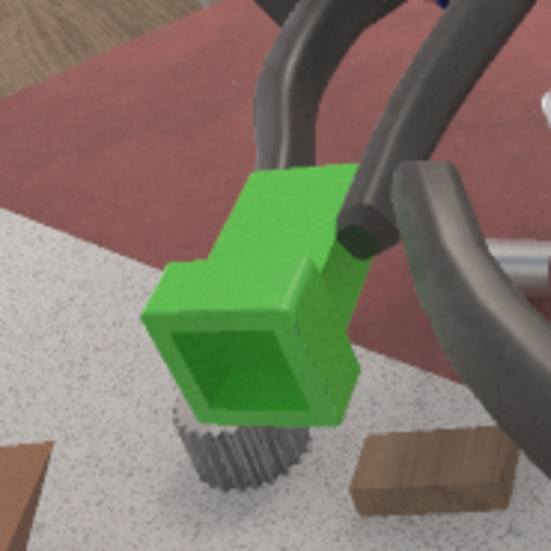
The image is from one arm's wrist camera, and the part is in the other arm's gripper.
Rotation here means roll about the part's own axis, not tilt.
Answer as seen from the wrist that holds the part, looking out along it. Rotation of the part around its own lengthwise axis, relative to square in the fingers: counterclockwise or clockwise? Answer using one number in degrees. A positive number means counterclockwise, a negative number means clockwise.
25
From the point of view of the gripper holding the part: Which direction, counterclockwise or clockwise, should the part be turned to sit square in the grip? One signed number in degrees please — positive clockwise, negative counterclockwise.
25
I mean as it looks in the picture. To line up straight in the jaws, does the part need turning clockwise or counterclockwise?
counterclockwise
